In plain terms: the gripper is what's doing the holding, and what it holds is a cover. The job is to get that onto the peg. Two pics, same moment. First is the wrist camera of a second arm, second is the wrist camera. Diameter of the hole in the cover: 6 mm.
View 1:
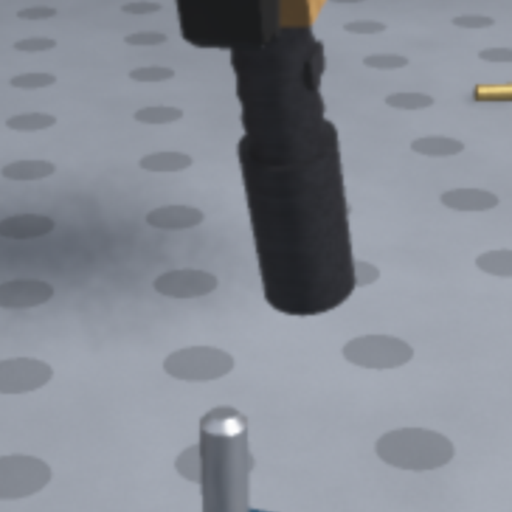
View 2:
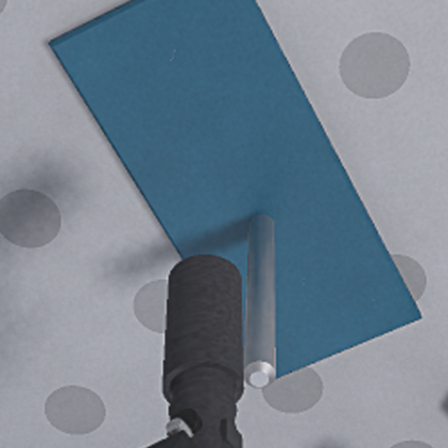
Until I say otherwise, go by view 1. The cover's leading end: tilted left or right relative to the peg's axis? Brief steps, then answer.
Leading end at x=309, y=287
30 mm back along its center line: x=276, y=75
If it were straight, that would be at x=314, y=49
The difference has a component of 38.6 px left
At about 8.8 px/mm, that's 38.6 / 8.8 = 4.4 mm
Its tail end leans asin(4.4 / 30) = 8° that way, so its leading end points right
So: right

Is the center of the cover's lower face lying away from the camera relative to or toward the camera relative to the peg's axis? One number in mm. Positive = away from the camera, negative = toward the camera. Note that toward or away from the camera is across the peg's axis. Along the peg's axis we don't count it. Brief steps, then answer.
View 1: leading end at x=309, y=287, peg at x=223, y=413
View 2: leading end at x=205, y=279, peg at x=259, y=379
Let g be the gap along the axis, d the offset away from view 1's camera, and s the offset to the right in view 1
s ≈ 10.6 mm
In view 1 it looks 15.8 mm out along the axis: 0.85 g + 0.52 d - 0.02 s = 15.8
In view 2 it looks -15.4 mm out along the axis: 0.61 g - 0.55 d - 0.57 s = -15.4
Solving: g = 5.0 mm, d = 22.6 mm
So: 22.6

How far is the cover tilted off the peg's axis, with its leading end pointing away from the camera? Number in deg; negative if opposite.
12
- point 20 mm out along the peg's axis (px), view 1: x=219, y=255
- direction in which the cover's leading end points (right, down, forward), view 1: [0.18, 0.65, 0.74]
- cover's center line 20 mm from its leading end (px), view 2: x=203, y=380
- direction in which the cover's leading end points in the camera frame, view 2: [-0.04, -0.59, 0.81]
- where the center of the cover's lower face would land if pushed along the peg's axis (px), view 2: x=206, y=263
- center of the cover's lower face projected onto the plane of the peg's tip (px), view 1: x=309, y=322

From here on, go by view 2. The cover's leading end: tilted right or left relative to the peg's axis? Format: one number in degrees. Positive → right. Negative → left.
-3

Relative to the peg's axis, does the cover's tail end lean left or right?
right
